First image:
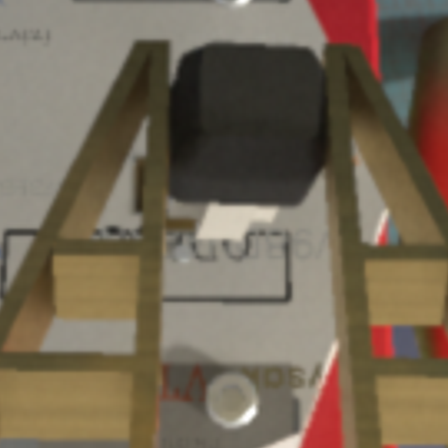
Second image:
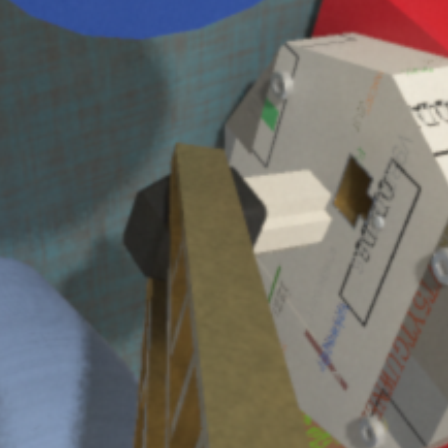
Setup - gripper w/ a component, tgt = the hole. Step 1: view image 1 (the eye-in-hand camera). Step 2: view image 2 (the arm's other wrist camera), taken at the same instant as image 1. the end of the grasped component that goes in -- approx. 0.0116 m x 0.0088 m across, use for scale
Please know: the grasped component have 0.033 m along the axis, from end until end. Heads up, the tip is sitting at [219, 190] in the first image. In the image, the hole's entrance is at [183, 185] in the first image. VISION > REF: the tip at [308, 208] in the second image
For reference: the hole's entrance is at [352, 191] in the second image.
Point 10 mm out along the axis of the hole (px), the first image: [181, 157]
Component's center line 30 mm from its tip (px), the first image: [255, 100]
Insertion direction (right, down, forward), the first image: [0.01, 0.48, 0.88]
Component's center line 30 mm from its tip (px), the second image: [159, 231]
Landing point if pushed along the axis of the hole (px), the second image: [377, 193]
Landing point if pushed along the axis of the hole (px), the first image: [219, 230]
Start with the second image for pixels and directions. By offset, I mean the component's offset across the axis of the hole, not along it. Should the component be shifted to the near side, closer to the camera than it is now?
No
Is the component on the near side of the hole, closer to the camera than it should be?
Yes
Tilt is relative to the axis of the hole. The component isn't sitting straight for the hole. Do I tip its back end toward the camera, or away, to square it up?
Away
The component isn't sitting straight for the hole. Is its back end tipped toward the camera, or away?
Toward
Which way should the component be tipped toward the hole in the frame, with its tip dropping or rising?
rising
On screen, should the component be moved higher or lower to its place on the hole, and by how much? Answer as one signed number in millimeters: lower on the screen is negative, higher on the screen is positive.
+1 mm
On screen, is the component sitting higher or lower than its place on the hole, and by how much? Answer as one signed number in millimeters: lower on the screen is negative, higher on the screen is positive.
-1 mm
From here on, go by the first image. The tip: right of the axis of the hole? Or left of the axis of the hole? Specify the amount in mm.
Right, 4 mm
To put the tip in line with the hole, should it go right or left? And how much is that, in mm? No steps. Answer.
Left, 4 mm
